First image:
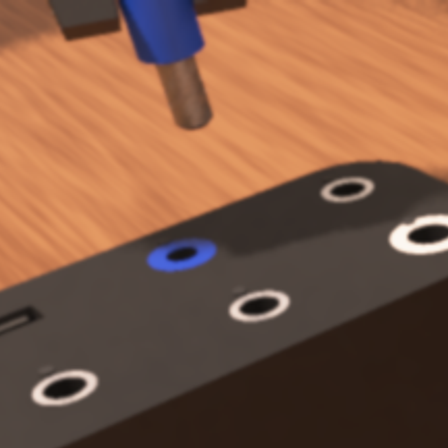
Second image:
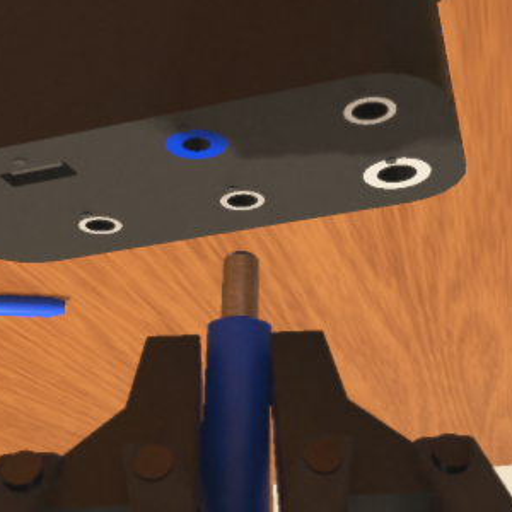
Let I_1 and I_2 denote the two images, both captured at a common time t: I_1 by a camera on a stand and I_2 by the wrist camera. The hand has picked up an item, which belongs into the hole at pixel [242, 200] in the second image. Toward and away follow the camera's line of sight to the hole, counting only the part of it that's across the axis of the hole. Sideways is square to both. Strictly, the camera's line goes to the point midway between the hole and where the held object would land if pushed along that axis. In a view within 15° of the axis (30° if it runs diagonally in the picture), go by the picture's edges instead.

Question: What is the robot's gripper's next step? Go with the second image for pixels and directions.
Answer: Tilt the item's tail end 3° to the right, pivoting on its tip. Move the item 21.5 mm away from the viewer. Then push it straight in.
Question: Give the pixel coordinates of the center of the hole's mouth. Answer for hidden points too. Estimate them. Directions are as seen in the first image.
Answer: (259, 306)
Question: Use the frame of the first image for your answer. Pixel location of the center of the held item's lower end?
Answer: (196, 124)
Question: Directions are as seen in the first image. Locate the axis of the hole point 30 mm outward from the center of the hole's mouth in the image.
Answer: (206, 102)
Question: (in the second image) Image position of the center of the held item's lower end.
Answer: (241, 255)
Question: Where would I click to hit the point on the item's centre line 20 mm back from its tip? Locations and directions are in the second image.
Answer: (237, 390)
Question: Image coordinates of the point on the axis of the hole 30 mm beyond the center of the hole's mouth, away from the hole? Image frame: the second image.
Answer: (247, 365)
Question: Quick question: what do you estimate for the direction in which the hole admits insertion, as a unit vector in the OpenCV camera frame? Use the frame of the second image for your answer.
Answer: [-0.04, -0.85, 0.52]
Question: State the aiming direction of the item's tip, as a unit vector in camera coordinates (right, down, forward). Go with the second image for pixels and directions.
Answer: [0.02, -0.85, 0.52]
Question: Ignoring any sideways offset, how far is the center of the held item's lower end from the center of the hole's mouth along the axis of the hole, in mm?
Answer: 19.1 mm
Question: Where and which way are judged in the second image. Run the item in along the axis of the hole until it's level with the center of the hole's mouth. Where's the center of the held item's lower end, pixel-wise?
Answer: (238, 144)
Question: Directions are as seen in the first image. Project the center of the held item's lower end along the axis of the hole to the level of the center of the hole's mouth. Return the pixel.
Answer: (228, 245)
